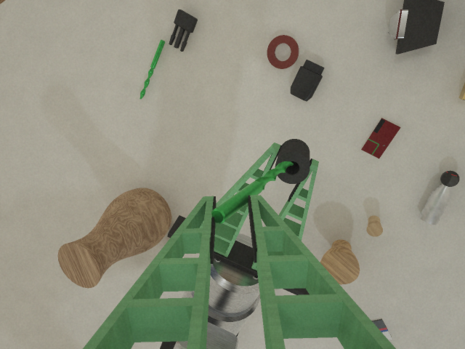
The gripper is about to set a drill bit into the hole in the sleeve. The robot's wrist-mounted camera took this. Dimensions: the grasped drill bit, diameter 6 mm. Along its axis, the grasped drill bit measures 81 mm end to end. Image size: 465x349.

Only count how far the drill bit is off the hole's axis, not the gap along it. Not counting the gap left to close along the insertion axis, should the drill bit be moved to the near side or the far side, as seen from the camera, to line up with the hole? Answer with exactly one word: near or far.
far
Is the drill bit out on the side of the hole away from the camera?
No
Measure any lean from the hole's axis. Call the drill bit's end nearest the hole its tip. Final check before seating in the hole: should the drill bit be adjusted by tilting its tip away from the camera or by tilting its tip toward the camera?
It should be adjusted by tilting its tip 3° toward the camera.
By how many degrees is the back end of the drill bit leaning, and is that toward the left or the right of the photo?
16°, toward the left.
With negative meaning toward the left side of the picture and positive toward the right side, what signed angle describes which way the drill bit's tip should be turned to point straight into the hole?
-16°
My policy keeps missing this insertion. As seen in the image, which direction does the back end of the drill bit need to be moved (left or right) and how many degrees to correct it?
Right, 16 degrees
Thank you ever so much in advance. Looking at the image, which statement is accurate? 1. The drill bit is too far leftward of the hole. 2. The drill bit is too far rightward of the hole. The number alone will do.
1
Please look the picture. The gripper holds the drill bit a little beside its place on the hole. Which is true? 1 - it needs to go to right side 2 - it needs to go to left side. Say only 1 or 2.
1
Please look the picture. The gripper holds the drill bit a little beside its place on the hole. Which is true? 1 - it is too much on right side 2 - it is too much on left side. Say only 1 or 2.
2
